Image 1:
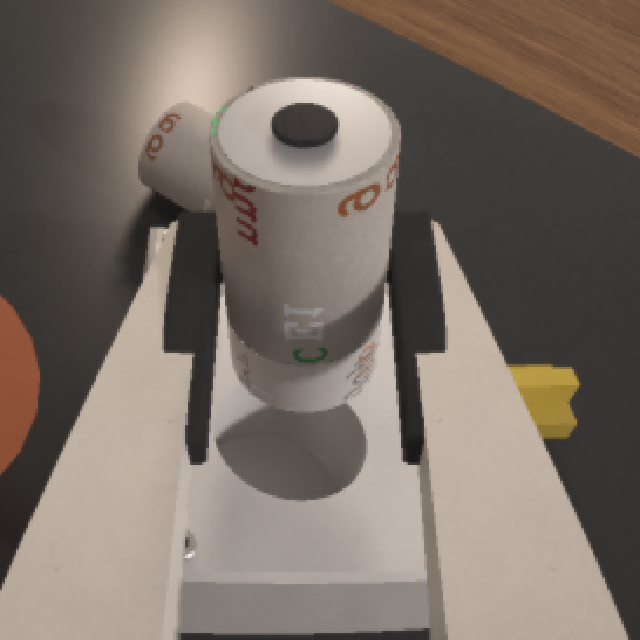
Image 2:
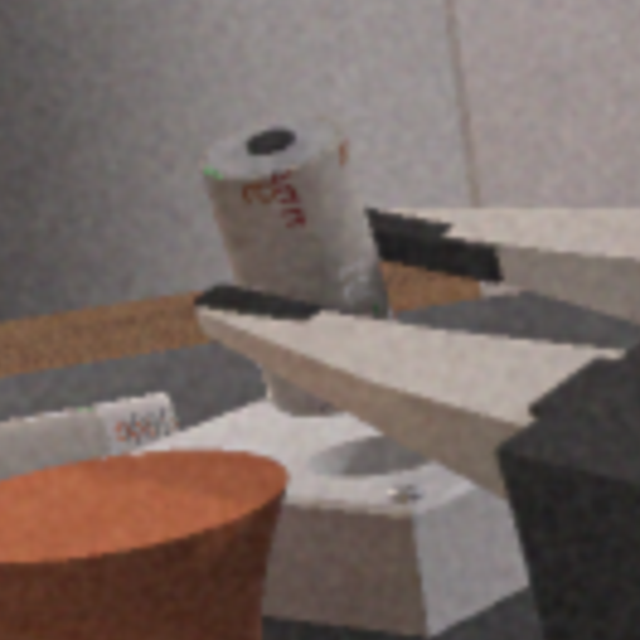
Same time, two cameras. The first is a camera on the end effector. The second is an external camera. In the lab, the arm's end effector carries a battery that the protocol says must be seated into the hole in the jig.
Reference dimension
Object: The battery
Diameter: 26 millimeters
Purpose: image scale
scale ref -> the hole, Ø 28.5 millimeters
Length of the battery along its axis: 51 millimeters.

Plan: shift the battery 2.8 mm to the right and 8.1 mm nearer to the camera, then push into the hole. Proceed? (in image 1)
Not yet. Tilt the battery's top 11° to the right and 9° further from the camera, pivoting on its lower end. Then make that move, and push it straight in.
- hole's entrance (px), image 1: (291, 434)
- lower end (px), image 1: (304, 352)
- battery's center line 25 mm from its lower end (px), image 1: (304, 255)
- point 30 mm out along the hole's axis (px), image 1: (333, 323)
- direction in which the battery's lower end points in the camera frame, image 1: [0.00, 0.75, 0.66]
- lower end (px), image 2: (339, 383)
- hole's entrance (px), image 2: (382, 454)
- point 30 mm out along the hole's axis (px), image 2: (360, 300)
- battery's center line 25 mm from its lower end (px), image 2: (306, 267)
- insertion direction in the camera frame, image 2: [0.08, 0.97, 0.25]
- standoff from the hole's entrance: 13.2 mm
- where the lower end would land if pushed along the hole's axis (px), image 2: (349, 450)
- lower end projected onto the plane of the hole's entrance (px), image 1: (288, 397)
